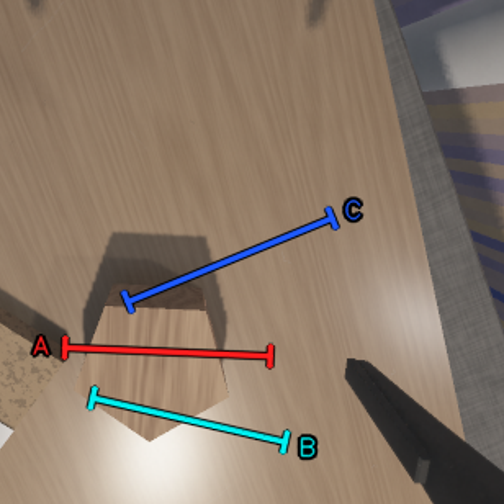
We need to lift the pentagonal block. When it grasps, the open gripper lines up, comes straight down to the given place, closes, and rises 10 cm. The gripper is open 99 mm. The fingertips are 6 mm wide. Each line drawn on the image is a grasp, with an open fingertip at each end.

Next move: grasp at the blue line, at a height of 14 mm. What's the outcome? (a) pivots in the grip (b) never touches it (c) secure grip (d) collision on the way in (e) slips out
d
